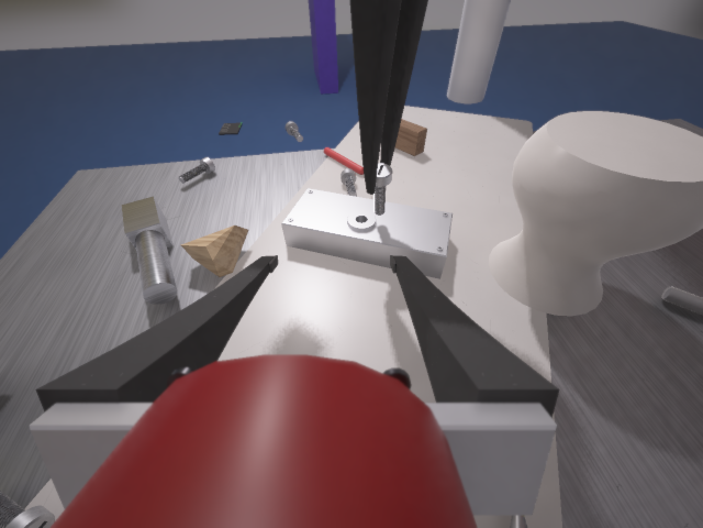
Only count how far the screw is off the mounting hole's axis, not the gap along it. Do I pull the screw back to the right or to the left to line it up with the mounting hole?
left
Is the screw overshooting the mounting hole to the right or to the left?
right
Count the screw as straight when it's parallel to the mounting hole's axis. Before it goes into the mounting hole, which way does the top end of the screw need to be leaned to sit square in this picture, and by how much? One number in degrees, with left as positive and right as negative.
-2°
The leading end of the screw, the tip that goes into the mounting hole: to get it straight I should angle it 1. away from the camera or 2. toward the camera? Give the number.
2
